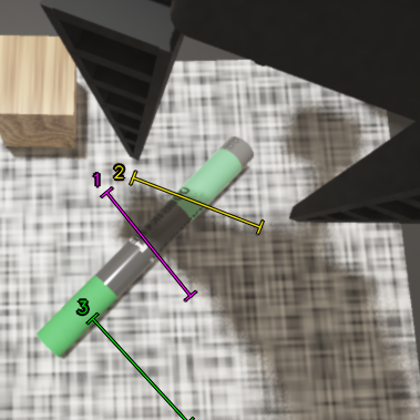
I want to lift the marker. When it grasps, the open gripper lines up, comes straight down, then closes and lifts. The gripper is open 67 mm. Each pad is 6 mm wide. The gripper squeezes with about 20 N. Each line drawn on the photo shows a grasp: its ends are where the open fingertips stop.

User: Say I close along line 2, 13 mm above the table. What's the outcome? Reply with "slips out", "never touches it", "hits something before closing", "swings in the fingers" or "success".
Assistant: slips out
